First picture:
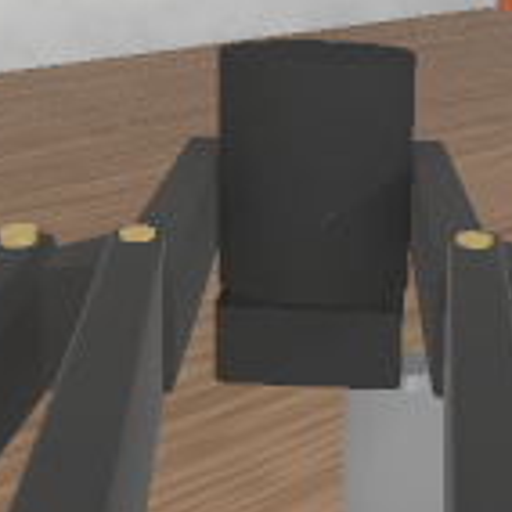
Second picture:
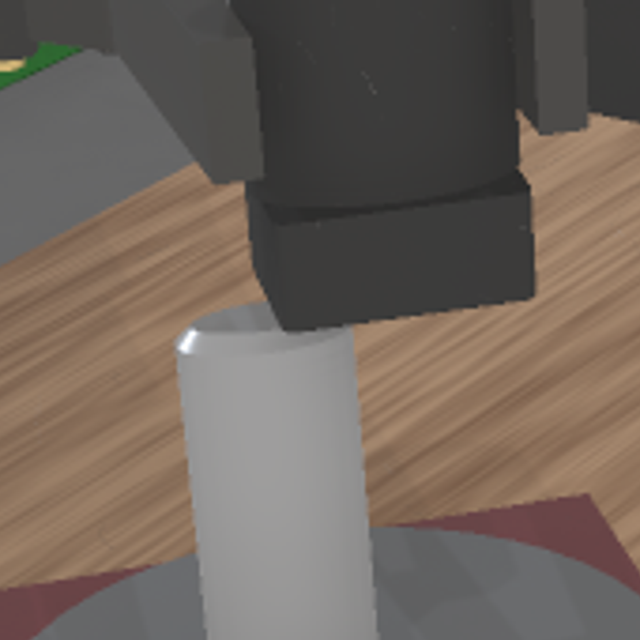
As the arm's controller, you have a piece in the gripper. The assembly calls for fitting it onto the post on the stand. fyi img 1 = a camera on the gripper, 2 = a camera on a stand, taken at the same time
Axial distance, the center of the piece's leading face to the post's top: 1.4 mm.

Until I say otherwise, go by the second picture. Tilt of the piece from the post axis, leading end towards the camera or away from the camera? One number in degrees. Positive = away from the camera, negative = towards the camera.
0
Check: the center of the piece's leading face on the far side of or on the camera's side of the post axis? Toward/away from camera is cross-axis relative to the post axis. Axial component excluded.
Far side
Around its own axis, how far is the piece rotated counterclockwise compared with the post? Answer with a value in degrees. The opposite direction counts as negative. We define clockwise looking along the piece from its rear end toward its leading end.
-1
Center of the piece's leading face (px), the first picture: (312, 355)
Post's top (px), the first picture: (406, 362)
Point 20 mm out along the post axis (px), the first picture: (409, 253)
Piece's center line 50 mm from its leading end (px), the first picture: (316, 74)
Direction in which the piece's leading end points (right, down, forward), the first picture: [-0.02, 0.98, 0.17]
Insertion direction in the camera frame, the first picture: [-0.02, 0.98, 0.17]
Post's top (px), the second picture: (262, 316)
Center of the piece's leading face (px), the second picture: (393, 282)
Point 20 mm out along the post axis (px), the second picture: (246, 156)
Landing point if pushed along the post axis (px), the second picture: (393, 292)
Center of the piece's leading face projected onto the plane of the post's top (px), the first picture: (312, 362)
